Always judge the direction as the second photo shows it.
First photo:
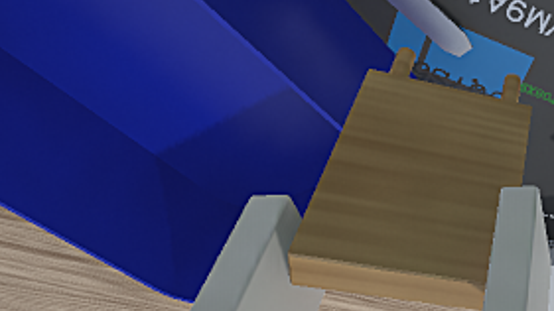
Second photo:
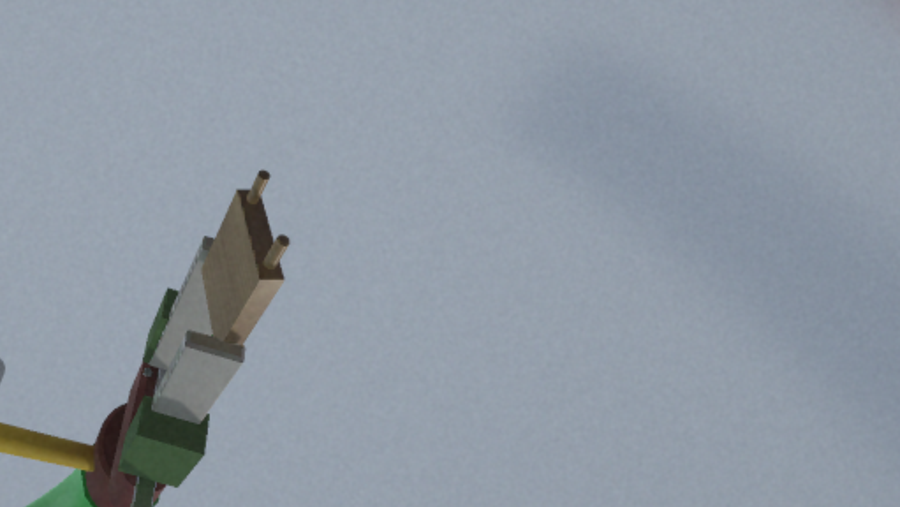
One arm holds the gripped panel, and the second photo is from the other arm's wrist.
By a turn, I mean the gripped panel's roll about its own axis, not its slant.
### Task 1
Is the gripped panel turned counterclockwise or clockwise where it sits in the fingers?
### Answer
Counterclockwise
